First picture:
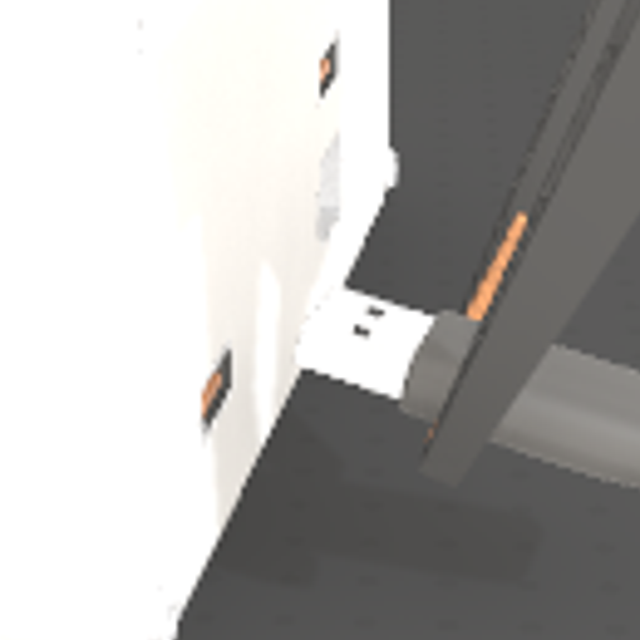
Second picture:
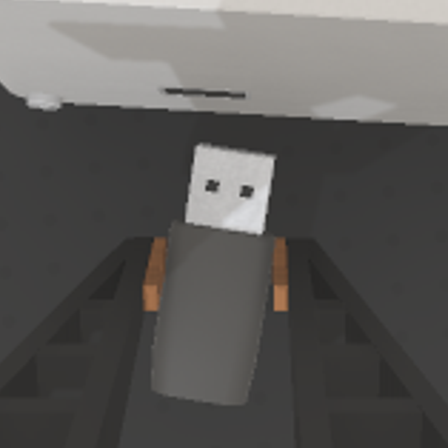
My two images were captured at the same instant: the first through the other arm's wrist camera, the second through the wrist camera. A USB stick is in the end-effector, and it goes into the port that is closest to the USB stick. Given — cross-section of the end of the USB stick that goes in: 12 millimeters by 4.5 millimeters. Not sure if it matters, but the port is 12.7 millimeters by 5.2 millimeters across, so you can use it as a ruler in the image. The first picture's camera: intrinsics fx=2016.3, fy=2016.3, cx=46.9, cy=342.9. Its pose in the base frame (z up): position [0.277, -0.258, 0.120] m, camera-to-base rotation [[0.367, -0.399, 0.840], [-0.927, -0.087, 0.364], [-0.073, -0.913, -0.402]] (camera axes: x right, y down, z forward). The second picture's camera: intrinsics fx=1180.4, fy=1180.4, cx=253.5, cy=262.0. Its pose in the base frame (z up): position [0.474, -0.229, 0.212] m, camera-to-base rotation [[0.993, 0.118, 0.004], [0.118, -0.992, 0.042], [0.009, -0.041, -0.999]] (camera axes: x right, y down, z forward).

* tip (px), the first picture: [313, 323]
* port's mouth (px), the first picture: [216, 390]
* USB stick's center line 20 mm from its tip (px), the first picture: [493, 382]
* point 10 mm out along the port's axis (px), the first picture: [308, 396]
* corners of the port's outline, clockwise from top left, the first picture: [229, 344], [231, 387], [203, 438], [201, 393]
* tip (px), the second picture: [236, 150]
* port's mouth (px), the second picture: [205, 93]
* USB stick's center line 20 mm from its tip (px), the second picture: [216, 277]
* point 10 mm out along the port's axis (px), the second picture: [201, 156]
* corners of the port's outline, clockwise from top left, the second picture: [163, 87], [245, 92], [245, 98], [166, 93]
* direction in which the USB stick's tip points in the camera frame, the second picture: [0.16, -0.97, -0.19]
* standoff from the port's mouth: 10 mm
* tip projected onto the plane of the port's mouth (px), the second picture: [239, 88]
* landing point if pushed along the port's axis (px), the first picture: [226, 318]
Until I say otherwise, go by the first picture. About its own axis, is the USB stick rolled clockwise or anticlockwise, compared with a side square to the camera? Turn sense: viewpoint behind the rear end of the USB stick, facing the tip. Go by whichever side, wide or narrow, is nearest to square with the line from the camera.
anticlockwise
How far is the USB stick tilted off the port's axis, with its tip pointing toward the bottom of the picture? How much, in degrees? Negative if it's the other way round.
-15
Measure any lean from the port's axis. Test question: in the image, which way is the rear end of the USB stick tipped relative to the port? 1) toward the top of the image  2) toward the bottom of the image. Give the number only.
2
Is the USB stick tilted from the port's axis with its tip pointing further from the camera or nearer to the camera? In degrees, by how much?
1 degree nearer
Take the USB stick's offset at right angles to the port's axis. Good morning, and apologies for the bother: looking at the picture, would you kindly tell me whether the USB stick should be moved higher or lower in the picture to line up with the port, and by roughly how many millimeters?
Lower, by 8 mm
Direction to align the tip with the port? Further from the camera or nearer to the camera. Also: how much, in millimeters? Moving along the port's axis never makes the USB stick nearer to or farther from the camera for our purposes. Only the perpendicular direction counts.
2 mm nearer
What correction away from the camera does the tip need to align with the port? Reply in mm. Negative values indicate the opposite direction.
-2
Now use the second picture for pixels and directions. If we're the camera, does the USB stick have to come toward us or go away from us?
away from us
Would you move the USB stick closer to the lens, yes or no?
No
